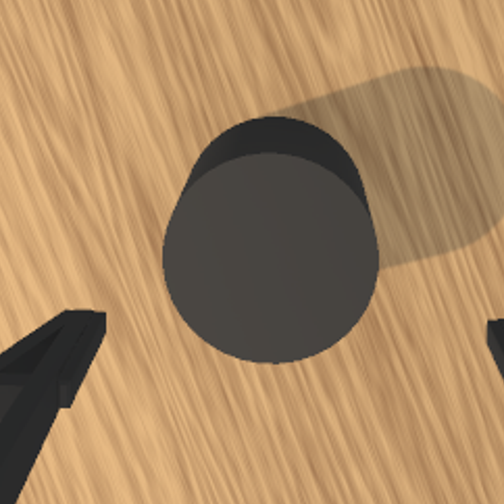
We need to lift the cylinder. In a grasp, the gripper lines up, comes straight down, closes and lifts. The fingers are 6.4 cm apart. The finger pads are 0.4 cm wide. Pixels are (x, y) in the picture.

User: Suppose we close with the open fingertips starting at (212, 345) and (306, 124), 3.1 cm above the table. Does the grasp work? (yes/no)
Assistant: yes
